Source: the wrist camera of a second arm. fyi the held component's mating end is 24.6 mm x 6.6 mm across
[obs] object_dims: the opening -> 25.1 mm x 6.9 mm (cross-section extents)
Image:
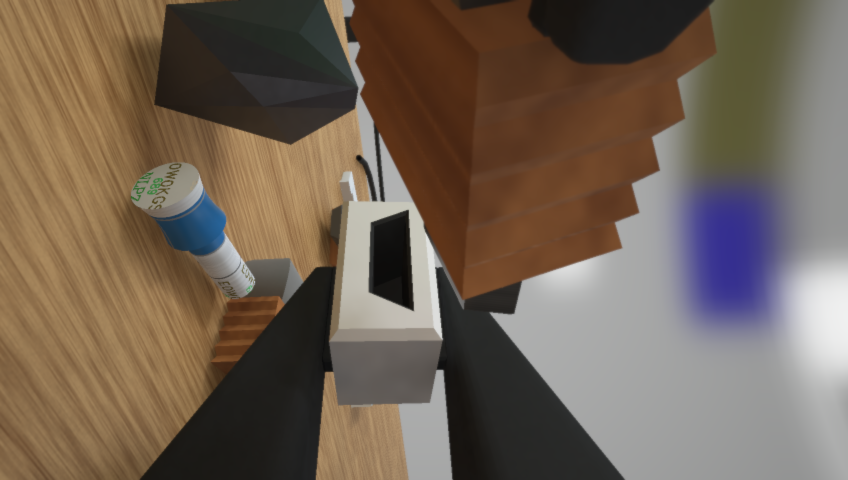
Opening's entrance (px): (390, 254)
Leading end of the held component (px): (460, 263)
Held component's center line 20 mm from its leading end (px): (466, 169)
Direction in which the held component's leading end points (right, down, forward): [0.03, 0.65, 0.76]
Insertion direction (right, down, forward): [-0.08, 0.69, 0.72]
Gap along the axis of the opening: 12 mm
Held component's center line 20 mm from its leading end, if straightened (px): (481, 164)
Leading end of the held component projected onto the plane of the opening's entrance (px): (451, 306)
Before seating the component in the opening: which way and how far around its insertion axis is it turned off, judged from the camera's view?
counterclockwise 16°
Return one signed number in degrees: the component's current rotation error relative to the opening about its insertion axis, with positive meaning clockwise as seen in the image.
-16
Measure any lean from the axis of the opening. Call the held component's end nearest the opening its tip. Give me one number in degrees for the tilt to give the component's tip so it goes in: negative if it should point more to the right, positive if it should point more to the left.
+6°
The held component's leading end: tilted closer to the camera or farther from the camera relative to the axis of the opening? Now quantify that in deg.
4 deg farther
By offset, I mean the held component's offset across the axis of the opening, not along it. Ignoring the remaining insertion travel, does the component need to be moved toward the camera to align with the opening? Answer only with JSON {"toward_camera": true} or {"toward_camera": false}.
{"toward_camera": false}
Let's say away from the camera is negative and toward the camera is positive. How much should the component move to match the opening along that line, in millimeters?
-11 mm
